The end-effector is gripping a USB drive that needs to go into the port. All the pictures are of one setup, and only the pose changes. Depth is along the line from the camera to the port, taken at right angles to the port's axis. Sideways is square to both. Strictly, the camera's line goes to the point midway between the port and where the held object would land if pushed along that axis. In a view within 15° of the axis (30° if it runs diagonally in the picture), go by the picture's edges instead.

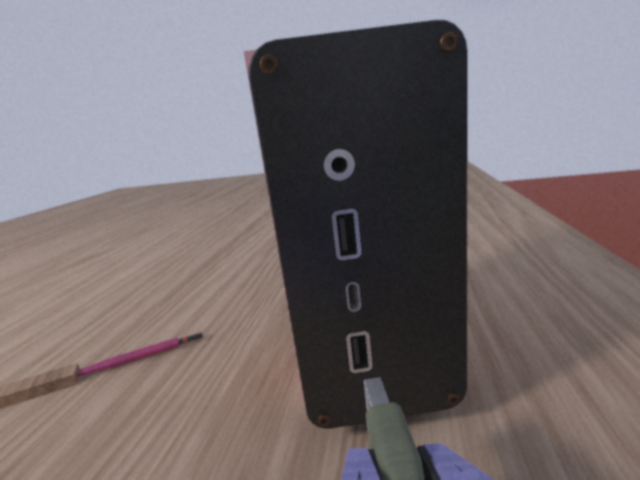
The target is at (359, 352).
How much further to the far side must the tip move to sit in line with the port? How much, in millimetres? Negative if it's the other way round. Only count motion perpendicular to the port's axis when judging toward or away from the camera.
0

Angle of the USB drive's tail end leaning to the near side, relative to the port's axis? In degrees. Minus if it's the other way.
0

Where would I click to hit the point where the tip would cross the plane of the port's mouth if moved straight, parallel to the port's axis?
(360, 351)

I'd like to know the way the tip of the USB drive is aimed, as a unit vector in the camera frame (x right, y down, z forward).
[-0.08, -0.30, 0.95]

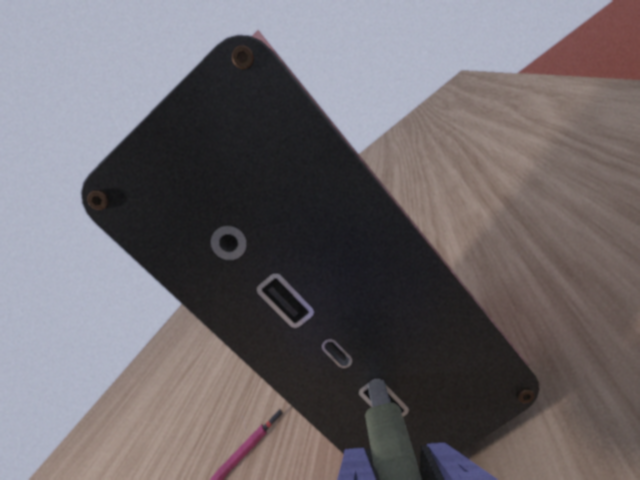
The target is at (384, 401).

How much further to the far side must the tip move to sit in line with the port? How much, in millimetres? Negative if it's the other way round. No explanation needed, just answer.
+2

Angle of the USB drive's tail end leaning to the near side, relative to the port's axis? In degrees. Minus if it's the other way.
+2

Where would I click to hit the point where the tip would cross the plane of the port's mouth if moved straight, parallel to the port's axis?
(380, 397)

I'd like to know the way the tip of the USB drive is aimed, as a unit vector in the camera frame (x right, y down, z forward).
[0.00, -0.25, 0.97]

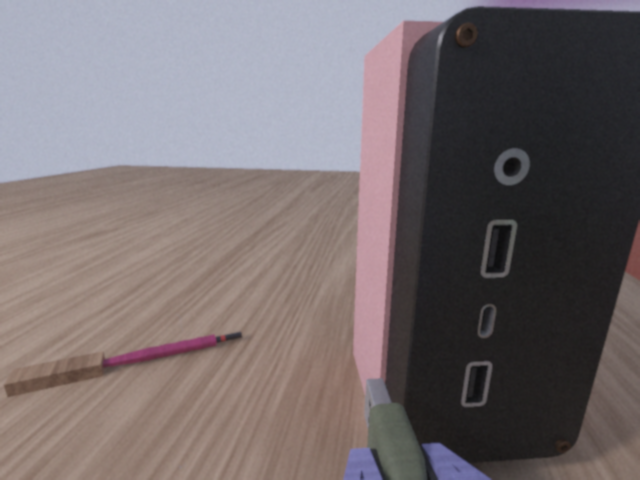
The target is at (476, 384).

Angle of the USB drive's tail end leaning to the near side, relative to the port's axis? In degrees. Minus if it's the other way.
0

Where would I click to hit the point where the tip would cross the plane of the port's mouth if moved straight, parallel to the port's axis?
(371, 391)

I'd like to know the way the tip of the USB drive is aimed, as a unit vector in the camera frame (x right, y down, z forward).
[-0.08, -0.30, 0.95]

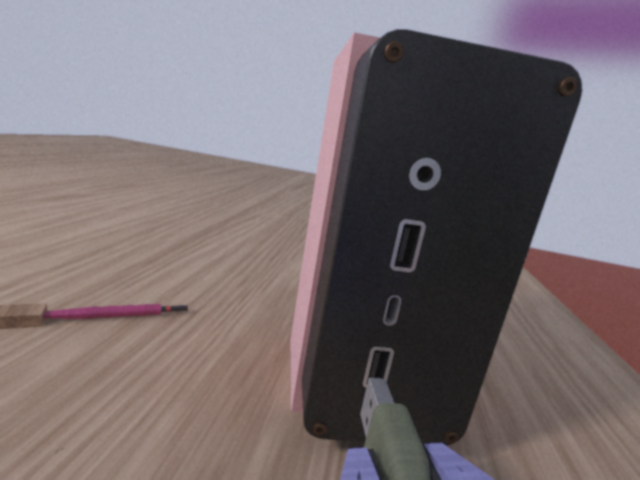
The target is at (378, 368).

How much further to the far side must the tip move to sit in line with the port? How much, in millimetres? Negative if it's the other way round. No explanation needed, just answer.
+3

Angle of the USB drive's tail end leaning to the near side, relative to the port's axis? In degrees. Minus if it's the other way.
0

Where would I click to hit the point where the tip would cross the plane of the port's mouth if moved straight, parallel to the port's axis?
(362, 363)

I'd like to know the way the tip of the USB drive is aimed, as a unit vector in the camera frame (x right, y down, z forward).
[-0.08, -0.30, 0.95]

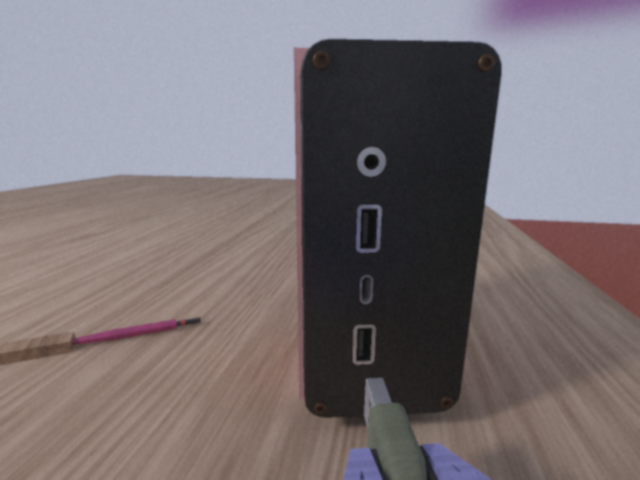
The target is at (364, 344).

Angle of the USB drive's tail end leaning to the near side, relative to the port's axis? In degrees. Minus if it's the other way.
-2

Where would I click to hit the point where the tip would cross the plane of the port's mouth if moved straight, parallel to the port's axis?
(357, 345)

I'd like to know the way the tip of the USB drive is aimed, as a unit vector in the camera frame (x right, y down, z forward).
[-0.08, -0.30, 0.95]
